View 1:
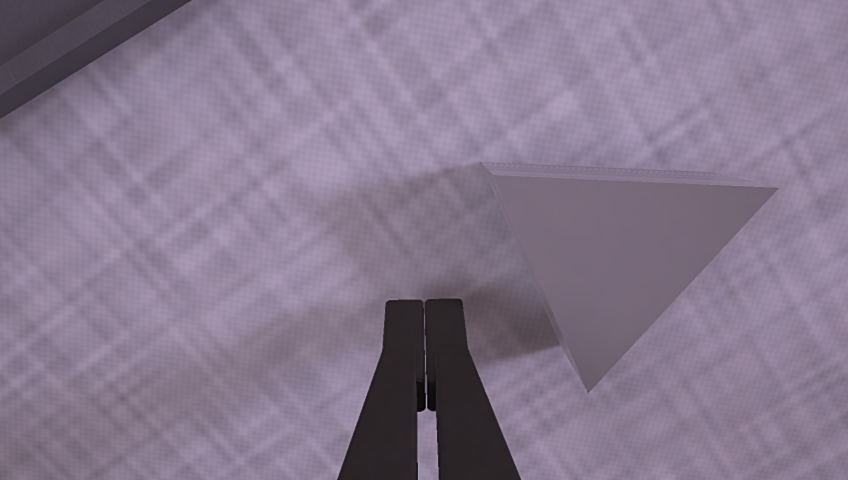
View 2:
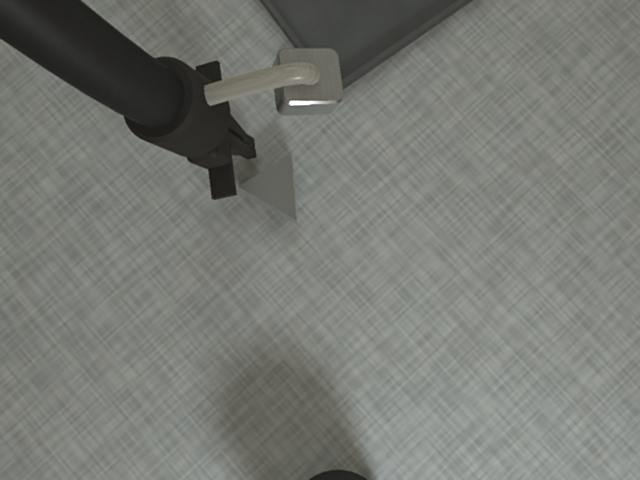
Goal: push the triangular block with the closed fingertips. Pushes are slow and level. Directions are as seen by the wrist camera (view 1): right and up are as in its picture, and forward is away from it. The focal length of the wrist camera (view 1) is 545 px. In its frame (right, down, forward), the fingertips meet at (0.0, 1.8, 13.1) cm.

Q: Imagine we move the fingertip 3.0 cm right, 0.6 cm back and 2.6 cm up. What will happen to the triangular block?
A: It slides, and turns clockwise by about 25° (seen from above).

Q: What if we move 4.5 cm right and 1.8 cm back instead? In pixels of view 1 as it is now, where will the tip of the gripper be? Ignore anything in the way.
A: (644, 325)
